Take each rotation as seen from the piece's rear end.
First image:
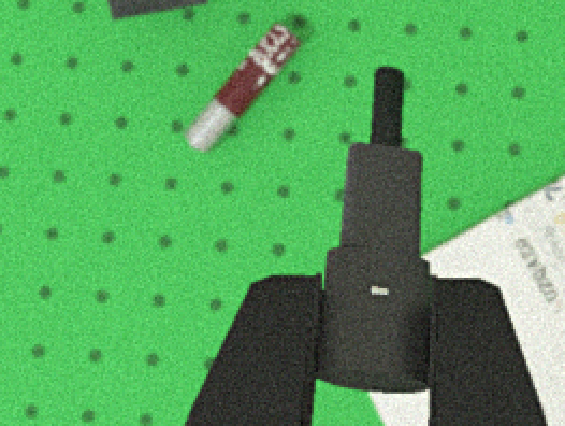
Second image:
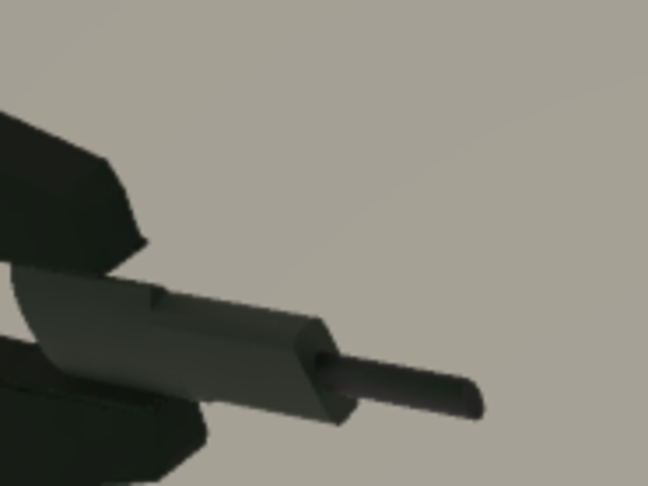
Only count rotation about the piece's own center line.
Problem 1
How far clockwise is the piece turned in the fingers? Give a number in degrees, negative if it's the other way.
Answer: 10
